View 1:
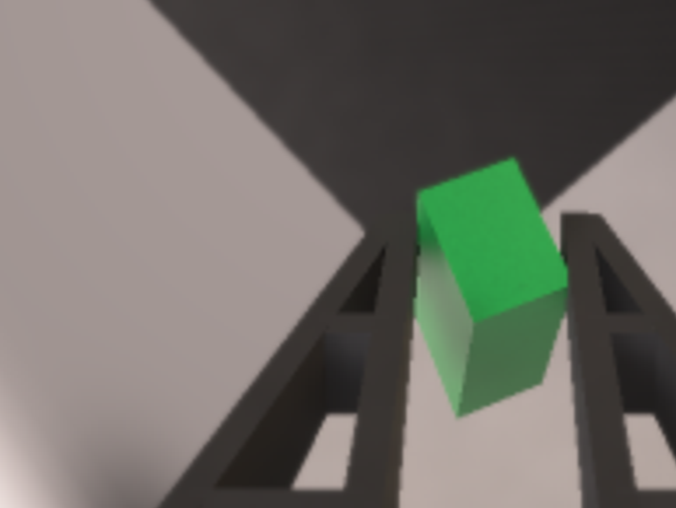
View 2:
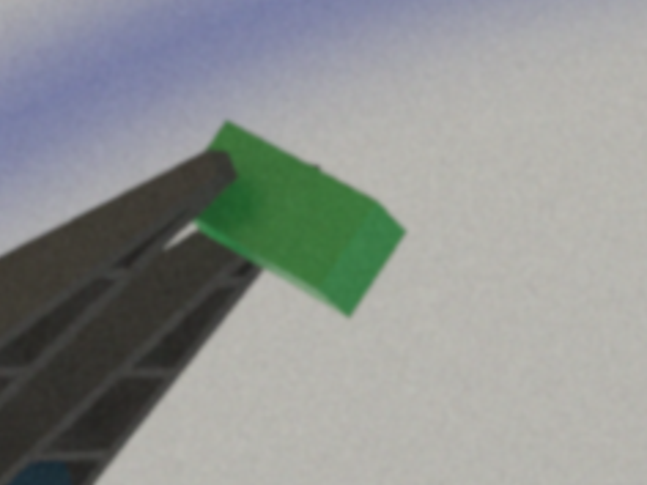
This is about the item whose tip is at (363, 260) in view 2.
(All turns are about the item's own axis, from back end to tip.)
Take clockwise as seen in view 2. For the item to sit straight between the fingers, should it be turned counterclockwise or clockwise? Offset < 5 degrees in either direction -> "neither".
Counterclockwise

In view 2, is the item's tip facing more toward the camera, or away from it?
Toward

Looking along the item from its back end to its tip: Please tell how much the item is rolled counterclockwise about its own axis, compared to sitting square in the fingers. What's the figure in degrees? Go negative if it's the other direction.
23

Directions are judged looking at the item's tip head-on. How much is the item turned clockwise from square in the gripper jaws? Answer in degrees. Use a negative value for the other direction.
23
